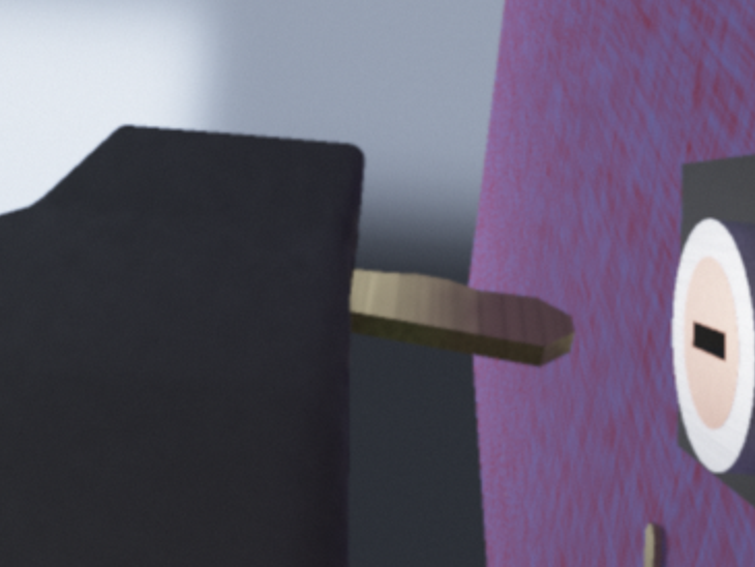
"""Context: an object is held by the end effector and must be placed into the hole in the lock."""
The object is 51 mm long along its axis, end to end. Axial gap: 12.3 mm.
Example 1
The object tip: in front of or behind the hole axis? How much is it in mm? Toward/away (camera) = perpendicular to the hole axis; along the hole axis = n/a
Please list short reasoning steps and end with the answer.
Leading end at [570, 333], hole at [709, 340]
Gap along the axis ≈ 12.3 mm
Pushed straight in, it lands at [705, 345]
Its miss has a component of 3.3 px away from the viewer
Scale that way ≈ 3.76 px/mm
Offset = 3.3 / 3.76 = 0.9 mm
So: 0.9 mm behind

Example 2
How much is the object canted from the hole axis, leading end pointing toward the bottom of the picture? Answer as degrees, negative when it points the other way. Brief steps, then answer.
Leading end at [570, 333]
10 mm back along its center line: [461, 313]
If it were straight, that would be at [460, 324]
The difference has a component of 10.9 px toward the top of the picture
At about 11.78 px/mm, that's 10.9 / 11.78 = 0.9 mm
Its tail end leans asin(0.9 / 10) = 5° that way, so its leading end points toward the bottom of the picture
So: +5

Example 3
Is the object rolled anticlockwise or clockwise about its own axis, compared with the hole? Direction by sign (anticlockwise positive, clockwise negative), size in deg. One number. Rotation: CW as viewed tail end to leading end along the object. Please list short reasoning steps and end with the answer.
Across its leading end, its midline runs from [568, 343] to [573, 323]
Matched to the hole, that would run from [569, 345] to [572, 322]
So it's rolled about 26° clockwise
So: -26

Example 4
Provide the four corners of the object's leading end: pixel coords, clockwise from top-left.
[571, 315], [574, 332], [570, 352], [566, 335]

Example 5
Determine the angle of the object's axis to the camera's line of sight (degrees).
78
